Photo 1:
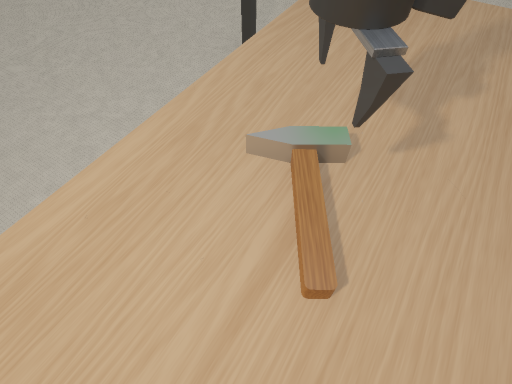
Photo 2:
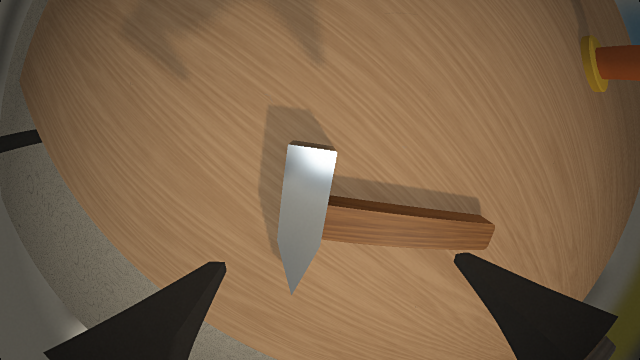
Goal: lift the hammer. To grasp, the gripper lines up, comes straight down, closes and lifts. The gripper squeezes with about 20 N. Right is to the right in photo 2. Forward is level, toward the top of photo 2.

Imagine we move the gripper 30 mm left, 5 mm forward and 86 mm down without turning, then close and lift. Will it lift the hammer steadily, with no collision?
Yes.

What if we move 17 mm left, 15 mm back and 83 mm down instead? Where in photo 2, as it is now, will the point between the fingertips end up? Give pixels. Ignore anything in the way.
(307, 215)

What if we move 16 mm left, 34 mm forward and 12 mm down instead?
(300, 168)

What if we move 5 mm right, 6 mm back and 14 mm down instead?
(353, 261)

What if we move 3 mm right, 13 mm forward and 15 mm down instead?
(351, 218)
